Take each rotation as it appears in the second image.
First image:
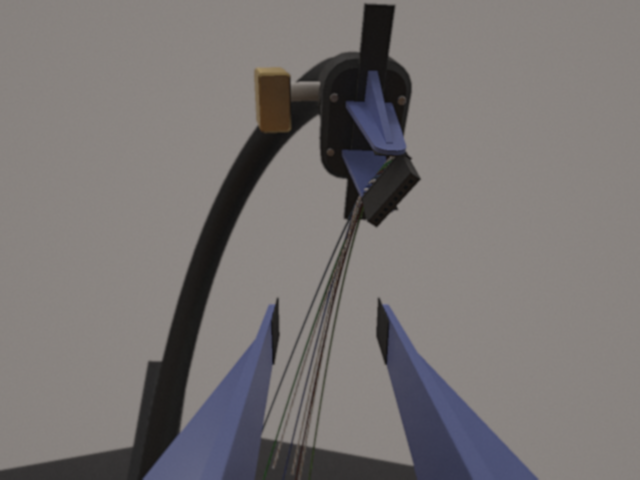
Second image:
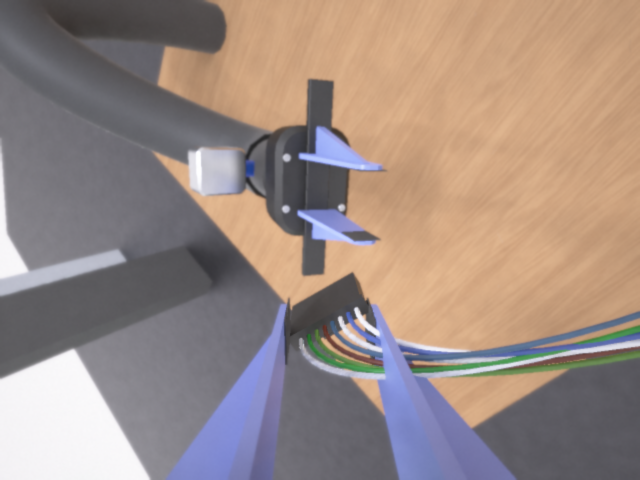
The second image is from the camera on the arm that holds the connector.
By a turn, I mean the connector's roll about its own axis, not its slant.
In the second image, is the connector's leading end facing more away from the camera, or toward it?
Away
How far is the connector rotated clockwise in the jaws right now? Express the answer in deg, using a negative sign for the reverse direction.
-31.7
